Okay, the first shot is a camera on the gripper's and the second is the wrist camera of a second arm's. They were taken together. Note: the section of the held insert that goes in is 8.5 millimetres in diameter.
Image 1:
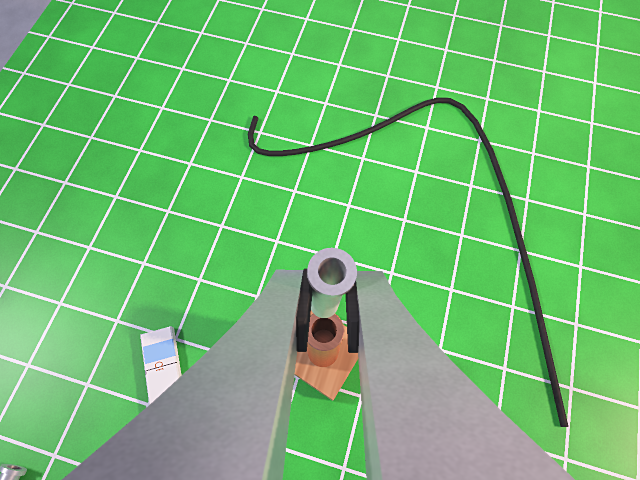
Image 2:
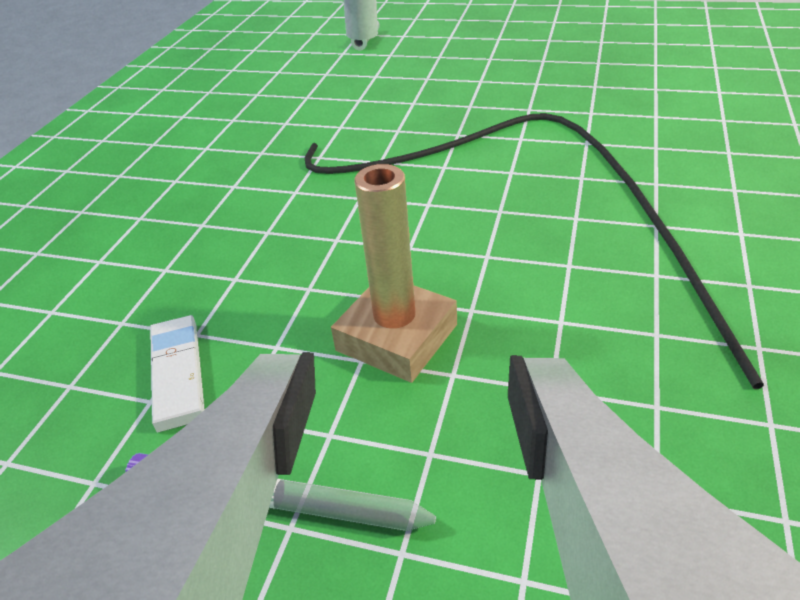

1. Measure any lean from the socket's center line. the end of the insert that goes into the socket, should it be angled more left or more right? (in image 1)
right

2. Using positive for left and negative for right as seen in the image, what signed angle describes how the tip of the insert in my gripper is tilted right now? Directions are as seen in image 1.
3°
